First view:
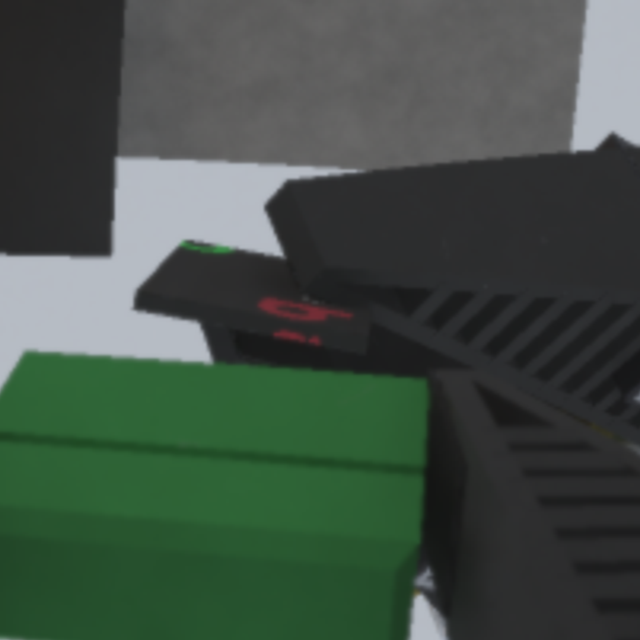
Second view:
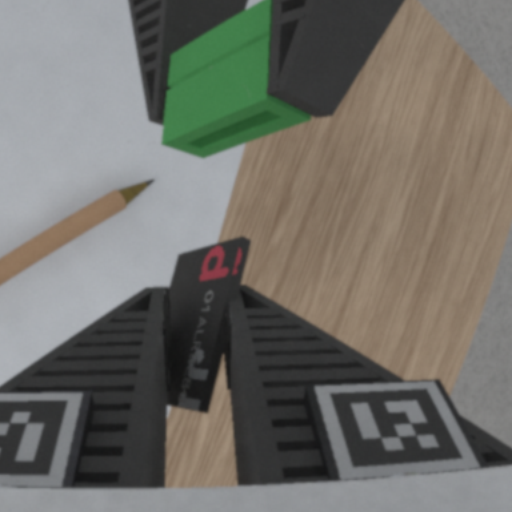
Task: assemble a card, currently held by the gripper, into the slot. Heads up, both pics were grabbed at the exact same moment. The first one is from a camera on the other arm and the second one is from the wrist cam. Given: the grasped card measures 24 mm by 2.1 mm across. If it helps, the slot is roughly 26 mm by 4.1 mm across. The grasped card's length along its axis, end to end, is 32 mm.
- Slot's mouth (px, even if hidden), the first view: (222, 427)
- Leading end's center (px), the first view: (249, 322)
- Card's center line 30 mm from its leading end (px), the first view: (277, 267)
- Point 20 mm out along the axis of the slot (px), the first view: (254, 327)
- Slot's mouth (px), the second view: (230, 132)
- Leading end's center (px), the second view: (212, 247)
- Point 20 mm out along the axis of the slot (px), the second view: (224, 224)
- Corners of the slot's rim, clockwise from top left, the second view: (185, 145), (267, 111), (282, 118), (200, 150)
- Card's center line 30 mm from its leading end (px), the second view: (173, 395)
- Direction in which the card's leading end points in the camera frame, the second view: [0.25, -0.96, 0.14]
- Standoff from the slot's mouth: 24.9 mm
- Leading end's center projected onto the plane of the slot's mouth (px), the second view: (220, 131)
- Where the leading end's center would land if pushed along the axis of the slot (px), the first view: (209, 444)

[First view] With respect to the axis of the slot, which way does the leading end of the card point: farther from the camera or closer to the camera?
Closer

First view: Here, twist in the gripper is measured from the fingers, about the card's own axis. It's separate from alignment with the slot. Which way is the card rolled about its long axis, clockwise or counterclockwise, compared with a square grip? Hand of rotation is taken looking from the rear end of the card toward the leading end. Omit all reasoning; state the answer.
Clockwise

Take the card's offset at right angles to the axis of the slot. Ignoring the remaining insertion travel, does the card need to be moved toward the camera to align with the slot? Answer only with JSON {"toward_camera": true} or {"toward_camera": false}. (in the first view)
{"toward_camera": true}

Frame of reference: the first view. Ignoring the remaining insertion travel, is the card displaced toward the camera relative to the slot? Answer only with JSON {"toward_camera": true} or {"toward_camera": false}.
{"toward_camera": false}

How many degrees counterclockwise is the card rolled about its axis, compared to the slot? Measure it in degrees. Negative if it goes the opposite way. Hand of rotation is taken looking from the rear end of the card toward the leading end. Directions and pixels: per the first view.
+7
